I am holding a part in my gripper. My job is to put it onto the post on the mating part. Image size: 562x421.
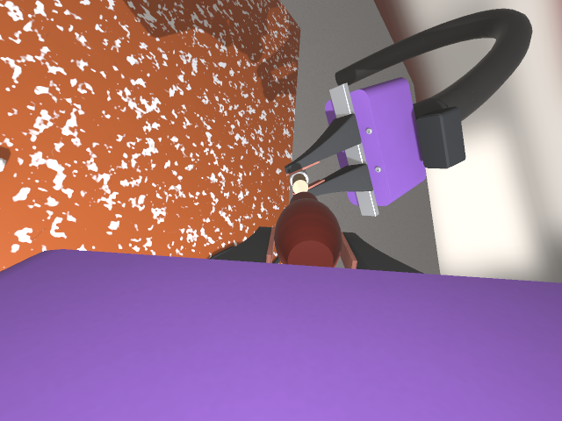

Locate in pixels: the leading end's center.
[304, 205]
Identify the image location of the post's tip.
[300, 187]
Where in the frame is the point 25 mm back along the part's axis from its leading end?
[305, 219]
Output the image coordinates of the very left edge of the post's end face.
[292, 187]
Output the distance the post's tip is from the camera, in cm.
20.8 cm
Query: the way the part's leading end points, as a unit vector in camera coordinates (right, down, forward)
[0.04, -0.28, 0.96]
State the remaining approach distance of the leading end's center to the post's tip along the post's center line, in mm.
Unclear when looking along the axis: probably 28 to 50 mm. A side view would settle it.
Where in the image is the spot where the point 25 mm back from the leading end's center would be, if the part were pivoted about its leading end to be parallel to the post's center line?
[306, 219]
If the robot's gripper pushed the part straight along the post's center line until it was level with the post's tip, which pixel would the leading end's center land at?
[301, 189]
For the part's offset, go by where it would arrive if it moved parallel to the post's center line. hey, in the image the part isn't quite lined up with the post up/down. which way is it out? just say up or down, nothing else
down
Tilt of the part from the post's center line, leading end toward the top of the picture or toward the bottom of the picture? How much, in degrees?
Up, 0.5 degrees
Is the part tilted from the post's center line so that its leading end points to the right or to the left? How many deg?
Right, 0.7 degrees
